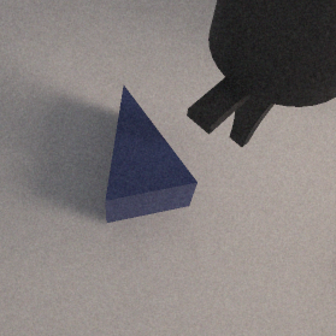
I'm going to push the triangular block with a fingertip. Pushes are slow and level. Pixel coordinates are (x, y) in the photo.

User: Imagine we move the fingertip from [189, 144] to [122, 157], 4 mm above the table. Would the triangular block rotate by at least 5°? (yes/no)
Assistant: yes
